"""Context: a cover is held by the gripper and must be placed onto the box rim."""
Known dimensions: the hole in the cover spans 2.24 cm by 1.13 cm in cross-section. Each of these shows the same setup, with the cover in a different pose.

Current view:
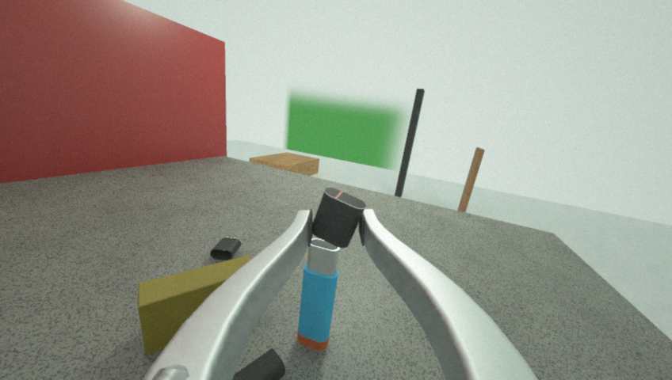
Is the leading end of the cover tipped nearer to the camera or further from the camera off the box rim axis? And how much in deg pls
4 degrees further
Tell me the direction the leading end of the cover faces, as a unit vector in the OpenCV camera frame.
[-0.33, 0.88, 0.35]
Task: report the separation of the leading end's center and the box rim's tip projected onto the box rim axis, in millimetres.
15

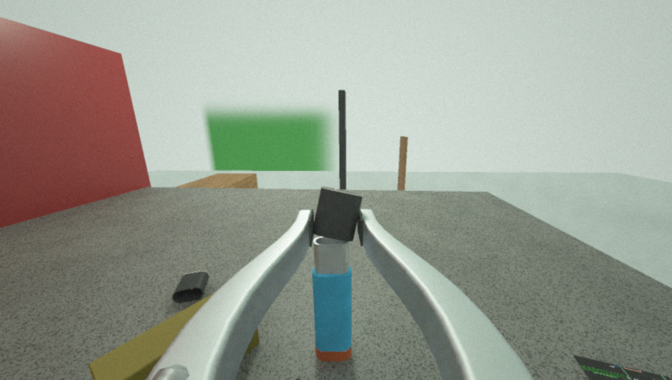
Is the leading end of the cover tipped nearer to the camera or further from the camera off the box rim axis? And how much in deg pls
12 degrees nearer
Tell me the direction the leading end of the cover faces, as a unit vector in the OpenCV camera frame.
[-0.21, 0.98, 0.05]
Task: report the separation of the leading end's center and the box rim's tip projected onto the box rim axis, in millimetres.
4

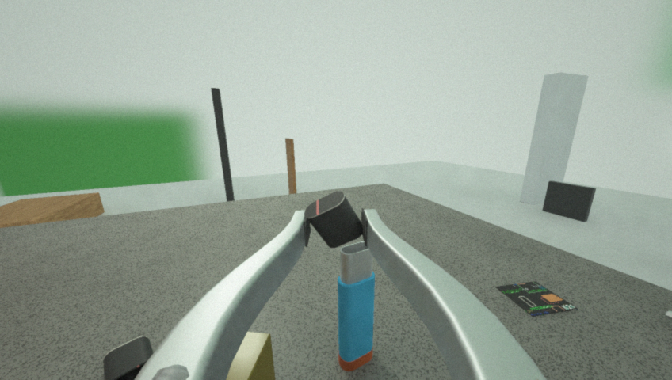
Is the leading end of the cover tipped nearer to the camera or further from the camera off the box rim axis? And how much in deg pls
21 degrees further
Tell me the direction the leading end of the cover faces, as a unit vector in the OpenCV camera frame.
[0.46, 0.74, 0.50]
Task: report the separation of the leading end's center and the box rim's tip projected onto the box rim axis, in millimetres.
7

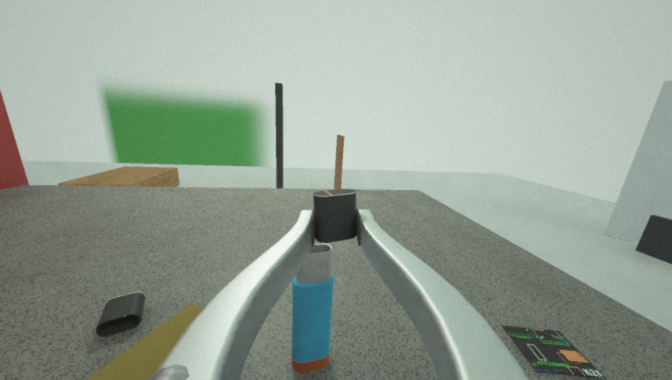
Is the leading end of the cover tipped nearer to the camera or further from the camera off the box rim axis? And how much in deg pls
4 degrees nearer
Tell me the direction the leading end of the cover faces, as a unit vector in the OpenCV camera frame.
[0.03, 0.98, 0.19]
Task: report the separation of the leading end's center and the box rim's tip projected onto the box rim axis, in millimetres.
7

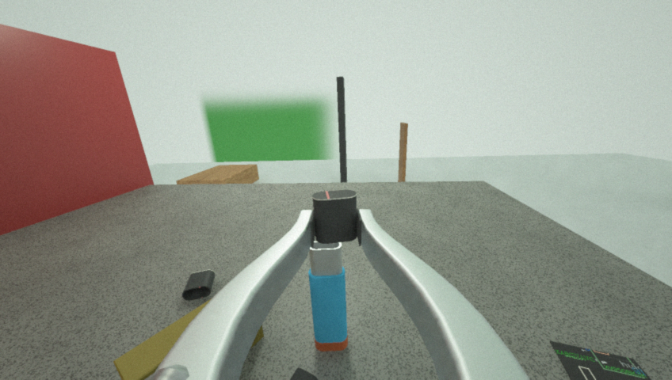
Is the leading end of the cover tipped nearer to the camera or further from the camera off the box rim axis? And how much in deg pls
0 degrees
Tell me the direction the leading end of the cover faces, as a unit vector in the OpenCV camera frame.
[0.04, 0.95, 0.31]
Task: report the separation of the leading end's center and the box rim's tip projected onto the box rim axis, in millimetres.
12

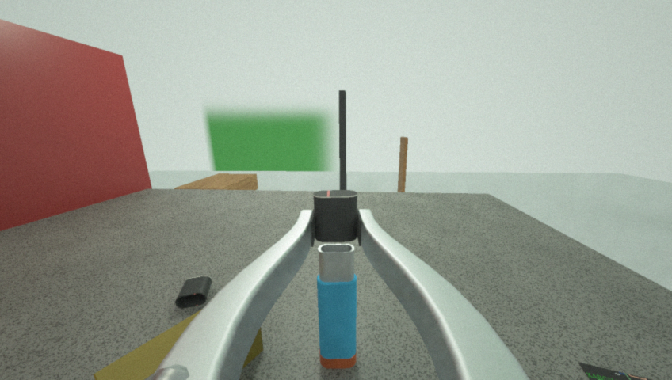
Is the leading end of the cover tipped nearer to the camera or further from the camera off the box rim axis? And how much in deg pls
0 degrees
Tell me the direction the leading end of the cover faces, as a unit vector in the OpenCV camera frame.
[0.02, 0.97, 0.26]
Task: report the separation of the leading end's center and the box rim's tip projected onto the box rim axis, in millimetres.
7

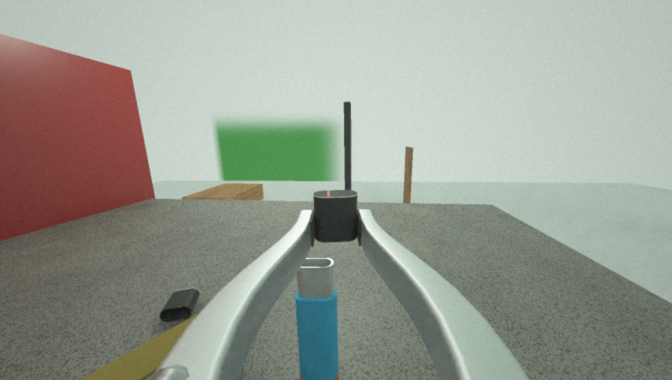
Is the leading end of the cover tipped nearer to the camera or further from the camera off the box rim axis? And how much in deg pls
2 degrees further
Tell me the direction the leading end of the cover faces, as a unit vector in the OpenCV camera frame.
[0.02, 0.97, 0.26]
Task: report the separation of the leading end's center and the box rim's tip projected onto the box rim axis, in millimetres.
13

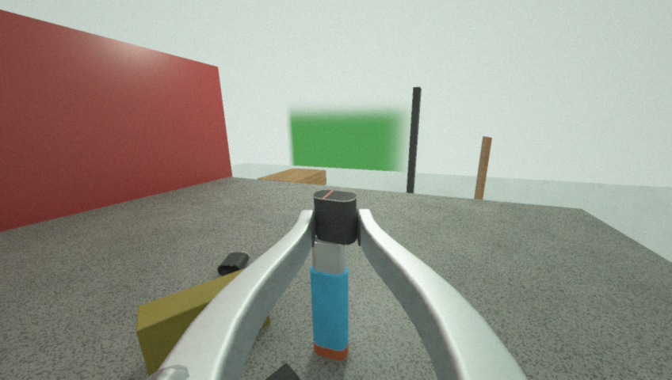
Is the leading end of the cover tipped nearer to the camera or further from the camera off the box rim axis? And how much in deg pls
5 degrees further
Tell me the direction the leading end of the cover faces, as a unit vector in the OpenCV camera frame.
[0.04, 0.94, 0.34]
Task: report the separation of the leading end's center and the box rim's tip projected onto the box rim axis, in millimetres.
4
